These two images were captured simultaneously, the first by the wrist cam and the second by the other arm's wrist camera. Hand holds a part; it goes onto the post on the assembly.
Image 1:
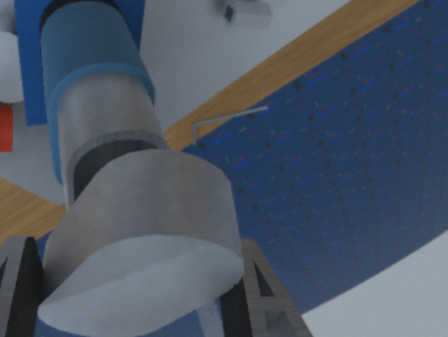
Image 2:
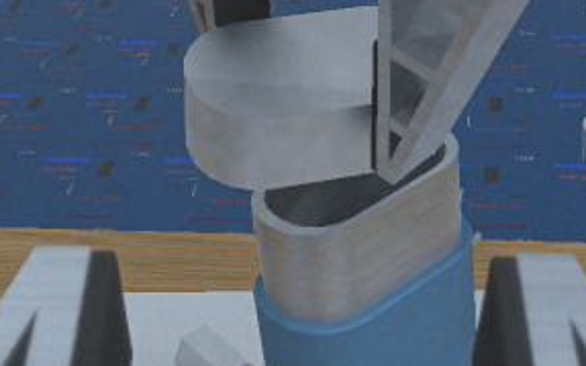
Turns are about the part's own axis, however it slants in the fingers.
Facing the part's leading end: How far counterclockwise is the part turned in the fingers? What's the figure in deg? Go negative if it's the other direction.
+29

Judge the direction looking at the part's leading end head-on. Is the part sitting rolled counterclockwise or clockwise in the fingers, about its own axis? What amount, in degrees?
counterclockwise, 29°

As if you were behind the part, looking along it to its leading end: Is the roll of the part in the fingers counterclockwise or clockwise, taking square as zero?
clockwise
